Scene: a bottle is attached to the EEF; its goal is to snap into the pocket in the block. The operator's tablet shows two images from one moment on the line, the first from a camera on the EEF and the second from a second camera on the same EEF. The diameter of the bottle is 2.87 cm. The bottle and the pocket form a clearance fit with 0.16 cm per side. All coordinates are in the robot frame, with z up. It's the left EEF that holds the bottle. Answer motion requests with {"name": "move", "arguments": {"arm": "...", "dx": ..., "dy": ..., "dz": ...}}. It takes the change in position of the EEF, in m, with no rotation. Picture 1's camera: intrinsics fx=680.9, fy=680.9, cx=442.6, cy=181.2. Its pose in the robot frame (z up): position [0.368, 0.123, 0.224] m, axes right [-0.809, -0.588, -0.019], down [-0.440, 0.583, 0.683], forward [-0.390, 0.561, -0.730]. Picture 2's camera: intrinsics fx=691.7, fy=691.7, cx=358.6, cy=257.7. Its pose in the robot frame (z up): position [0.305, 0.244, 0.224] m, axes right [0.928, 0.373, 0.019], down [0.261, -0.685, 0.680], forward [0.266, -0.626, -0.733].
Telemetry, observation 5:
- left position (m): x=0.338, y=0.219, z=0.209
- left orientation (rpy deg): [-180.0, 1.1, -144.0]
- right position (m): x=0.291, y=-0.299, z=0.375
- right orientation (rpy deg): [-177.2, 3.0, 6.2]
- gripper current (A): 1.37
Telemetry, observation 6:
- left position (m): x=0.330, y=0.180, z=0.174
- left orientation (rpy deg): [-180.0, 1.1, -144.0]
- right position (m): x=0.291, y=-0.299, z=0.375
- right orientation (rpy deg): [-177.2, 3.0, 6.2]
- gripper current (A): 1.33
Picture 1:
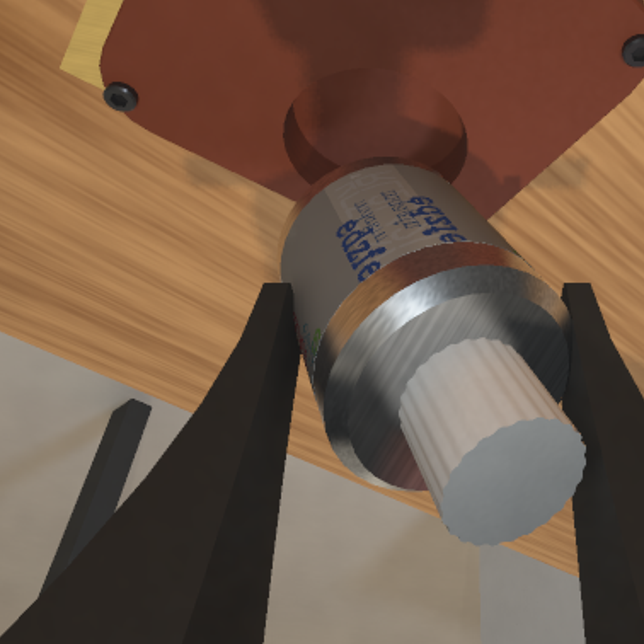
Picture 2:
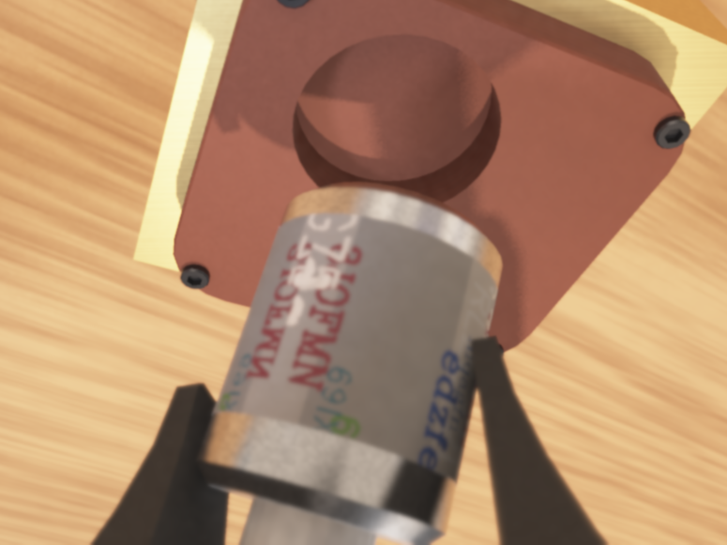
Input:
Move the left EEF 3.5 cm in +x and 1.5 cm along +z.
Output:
{"name": "move", "arguments": {"arm": "left", "dx": 0.035, "dy": 0.000, "dz": 0.015}}
